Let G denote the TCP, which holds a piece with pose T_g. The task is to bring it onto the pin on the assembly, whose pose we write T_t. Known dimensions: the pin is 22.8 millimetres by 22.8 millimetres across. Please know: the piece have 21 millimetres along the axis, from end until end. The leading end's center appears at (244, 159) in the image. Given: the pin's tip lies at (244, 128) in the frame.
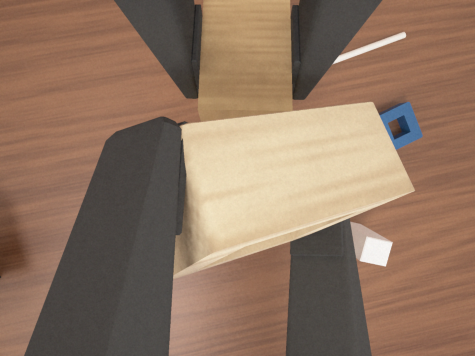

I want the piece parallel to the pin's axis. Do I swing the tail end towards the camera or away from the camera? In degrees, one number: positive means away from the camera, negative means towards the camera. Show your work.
If it were straight, the piece would be seen about 72° from end-on
It's seen about 73° from end-on
Its tail end leans 73 - 72 = 1° away from the camera, so its leading end points towards the camera
So: -1
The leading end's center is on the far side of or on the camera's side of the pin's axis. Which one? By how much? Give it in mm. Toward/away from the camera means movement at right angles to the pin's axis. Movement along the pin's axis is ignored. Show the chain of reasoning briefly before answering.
Leading end at (244, 159), pin at (244, 128)
Gap along the axis ≈ 10.6 mm
Pushed straight on, it lands at (244, 120)
Its miss has a component of 8.7 px towards the camera
Scale that way ≈ 1.53 px/mm
Offset = 8.7 / 1.53 = 5.7 mm
So: 5.7 mm to the camera's side
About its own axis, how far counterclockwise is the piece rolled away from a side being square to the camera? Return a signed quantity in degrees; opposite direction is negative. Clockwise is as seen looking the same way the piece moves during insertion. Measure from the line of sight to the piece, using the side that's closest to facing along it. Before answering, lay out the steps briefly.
Across its leading end, its midline runs from (151, 176) to (317, 146)
Square to the camera, that would run from (155, 191) to (334, 126)
So it's rolled about 30° clockwise
So: -30
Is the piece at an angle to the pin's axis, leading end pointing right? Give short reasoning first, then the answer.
Leading end at (244, 159)
20 mm back along its center line: (271, 236)
If it were straight, that would be at (243, 240)
The difference has a component of 28.8 px right
At about 4.27 px/mm, that's 28.8 / 4.27 = 6.7 mm
Its tail end leans asin(6.7 / 20) = 20° that way, so its leading end points left
So: No
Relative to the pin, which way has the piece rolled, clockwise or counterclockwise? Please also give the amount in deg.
24 deg clockwise
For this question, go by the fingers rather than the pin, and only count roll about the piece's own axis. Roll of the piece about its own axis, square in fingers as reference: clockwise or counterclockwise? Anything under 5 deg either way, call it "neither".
Counterclockwise
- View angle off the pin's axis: 67 deg
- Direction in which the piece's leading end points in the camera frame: [-0.32, -0.92, 0.24]
